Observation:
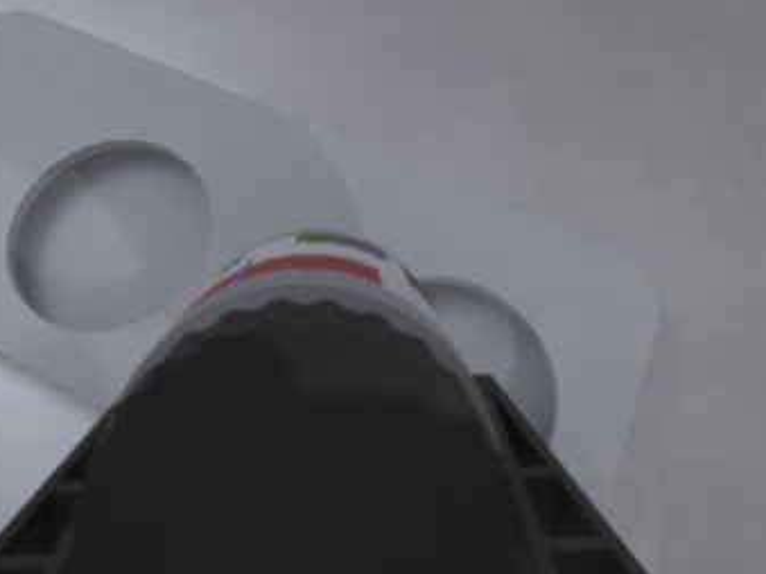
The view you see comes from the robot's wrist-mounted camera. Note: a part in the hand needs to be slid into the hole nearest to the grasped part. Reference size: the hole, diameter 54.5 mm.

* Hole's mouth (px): (439, 388)
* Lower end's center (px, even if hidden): (316, 353)
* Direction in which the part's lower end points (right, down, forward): [-0.01, 0.00, 1.00]
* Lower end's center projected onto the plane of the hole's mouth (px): (322, 372)

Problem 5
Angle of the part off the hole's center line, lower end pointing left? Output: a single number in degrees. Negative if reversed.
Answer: +2.4

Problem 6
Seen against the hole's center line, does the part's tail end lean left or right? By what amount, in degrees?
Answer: 2.4° right

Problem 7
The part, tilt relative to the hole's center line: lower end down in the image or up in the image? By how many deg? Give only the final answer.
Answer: 29.1° up

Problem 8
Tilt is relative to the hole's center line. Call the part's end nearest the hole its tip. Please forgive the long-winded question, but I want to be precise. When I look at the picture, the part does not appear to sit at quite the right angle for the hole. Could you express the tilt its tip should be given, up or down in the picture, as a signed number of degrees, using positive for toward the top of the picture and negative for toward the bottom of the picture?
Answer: -29.1°

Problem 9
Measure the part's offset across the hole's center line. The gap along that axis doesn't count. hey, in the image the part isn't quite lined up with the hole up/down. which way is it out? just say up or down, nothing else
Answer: up

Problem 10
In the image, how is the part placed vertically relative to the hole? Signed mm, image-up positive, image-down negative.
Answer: +3.8 mm

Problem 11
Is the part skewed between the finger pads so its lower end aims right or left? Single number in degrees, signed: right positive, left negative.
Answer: 0.0
